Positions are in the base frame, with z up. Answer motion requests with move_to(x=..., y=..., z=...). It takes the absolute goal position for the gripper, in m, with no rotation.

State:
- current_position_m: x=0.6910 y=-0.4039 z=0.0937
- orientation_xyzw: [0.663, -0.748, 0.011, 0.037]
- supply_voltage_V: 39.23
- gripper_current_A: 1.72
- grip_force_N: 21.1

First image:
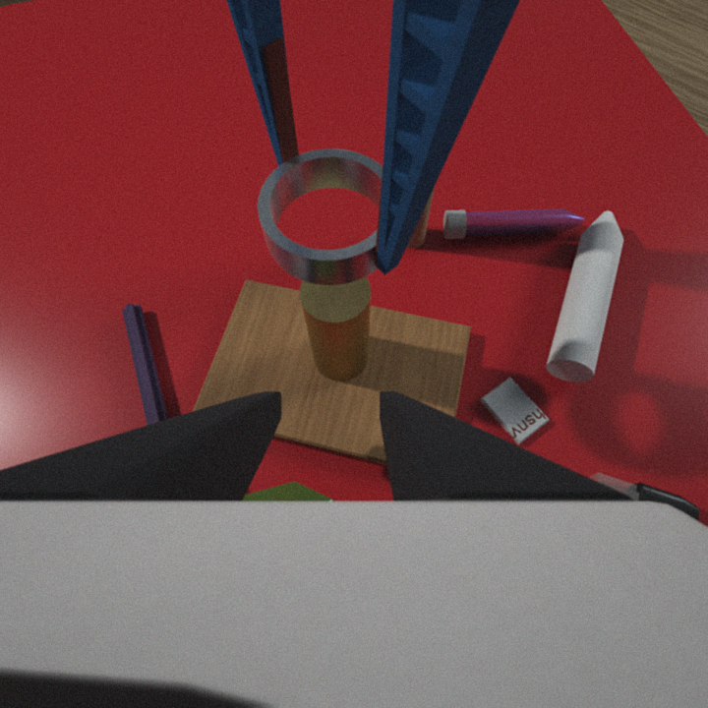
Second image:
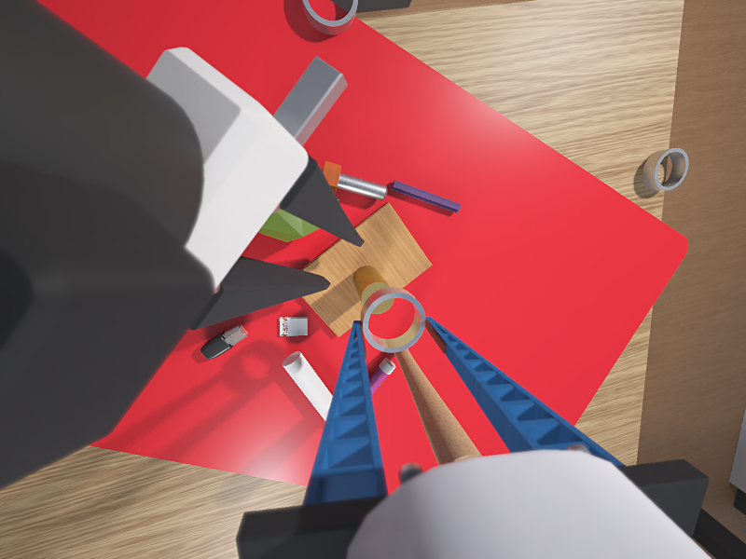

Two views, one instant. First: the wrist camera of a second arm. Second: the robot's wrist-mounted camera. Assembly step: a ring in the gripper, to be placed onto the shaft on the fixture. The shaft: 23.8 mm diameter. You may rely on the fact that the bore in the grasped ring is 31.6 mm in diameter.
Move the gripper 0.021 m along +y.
move_to(x=0.6910, y=-0.3829, z=0.0937)
